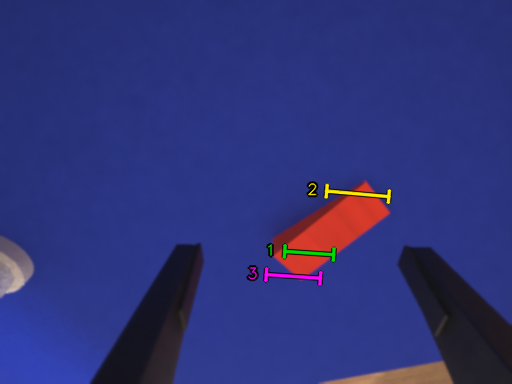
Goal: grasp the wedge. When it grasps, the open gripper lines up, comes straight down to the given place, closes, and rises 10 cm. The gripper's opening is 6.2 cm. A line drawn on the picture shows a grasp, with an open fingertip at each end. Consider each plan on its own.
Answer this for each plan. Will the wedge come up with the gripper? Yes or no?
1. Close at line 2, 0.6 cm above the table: No
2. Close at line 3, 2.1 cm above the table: No
